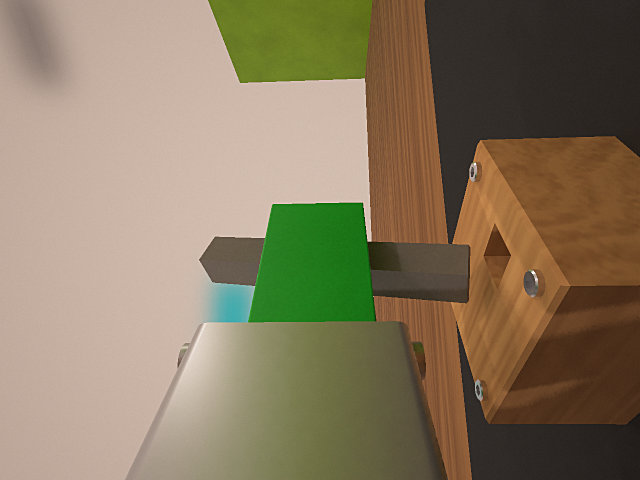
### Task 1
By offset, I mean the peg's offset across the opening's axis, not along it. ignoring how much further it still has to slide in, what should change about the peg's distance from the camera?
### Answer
make it closer
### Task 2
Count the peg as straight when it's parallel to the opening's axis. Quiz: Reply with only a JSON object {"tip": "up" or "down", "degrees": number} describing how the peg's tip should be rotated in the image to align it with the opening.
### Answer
{"tip": "up", "degrees": 3.9}
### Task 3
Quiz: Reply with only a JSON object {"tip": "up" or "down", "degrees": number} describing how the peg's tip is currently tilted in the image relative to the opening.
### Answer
{"tip": "down", "degrees": 3.9}
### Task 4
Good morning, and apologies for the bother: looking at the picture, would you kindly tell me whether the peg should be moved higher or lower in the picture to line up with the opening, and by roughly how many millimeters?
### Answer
Higher, by 3.9 mm
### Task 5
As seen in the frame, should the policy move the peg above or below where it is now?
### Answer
Above
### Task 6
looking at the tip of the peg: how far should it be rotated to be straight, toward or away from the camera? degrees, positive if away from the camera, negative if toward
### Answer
+18.0°
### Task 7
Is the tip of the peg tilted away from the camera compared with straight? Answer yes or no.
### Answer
no
